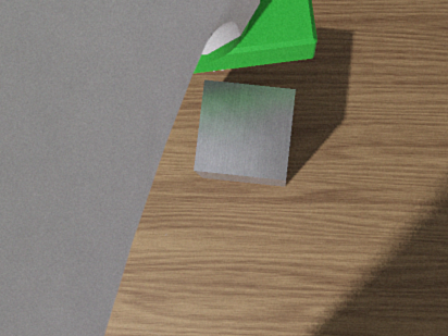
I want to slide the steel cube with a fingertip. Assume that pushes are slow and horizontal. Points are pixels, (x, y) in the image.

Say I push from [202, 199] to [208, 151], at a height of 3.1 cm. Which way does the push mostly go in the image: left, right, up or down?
up

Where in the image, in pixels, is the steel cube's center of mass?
[246, 135]

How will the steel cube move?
It slides, and turns clockwise by about 20° (seen from above).
